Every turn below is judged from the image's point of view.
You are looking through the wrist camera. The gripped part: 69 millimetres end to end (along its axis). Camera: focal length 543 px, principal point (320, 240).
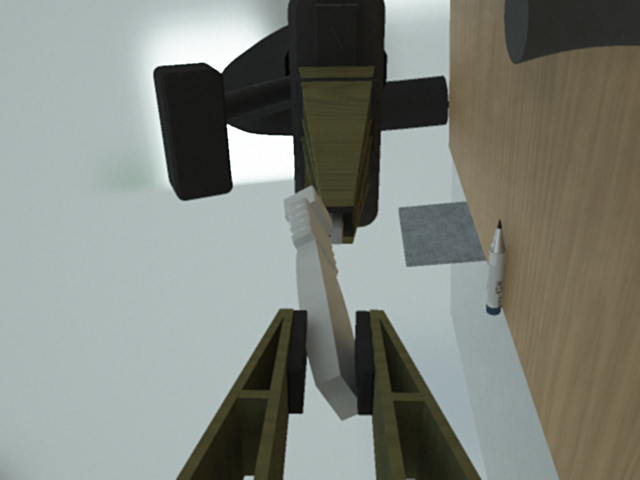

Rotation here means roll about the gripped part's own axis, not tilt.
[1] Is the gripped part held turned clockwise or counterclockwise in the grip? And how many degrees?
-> counterclockwise, 27°
